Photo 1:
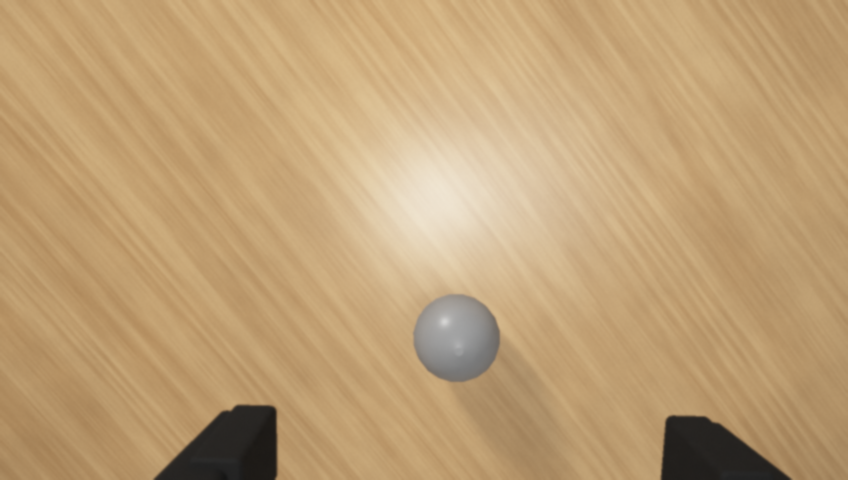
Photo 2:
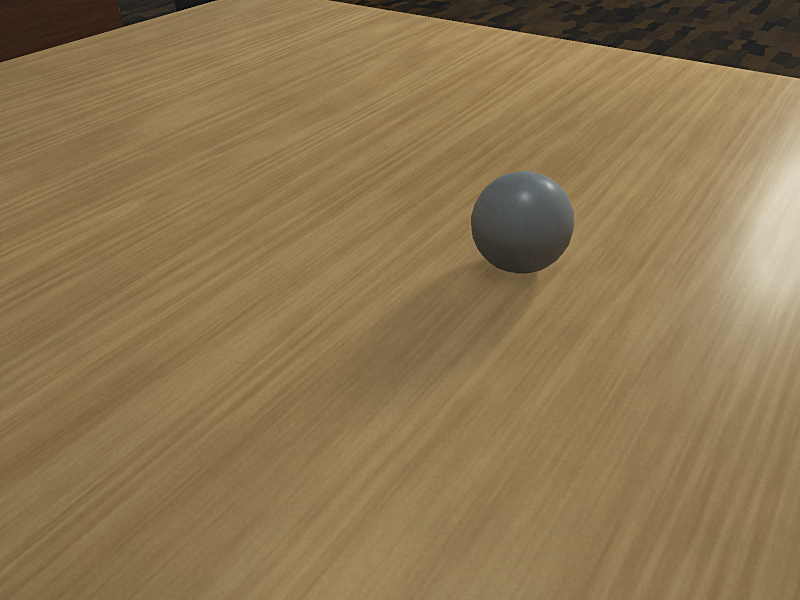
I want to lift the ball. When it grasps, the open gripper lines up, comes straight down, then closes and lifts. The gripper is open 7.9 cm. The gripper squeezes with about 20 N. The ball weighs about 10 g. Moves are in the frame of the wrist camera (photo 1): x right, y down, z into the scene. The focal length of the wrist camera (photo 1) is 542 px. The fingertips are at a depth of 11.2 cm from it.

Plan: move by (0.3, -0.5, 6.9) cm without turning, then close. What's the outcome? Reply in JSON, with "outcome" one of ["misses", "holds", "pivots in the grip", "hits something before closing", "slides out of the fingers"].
{"outcome": "misses"}

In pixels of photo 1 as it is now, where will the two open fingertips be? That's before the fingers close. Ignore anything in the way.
(341, 350) and (578, 356)

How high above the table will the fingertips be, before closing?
3.6 cm

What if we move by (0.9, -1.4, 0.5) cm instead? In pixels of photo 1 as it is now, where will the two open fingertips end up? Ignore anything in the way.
(325, 366) and (692, 375)

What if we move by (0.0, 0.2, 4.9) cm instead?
(322, 385) and (588, 391)

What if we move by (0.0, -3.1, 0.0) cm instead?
(277, 293) and (661, 302)
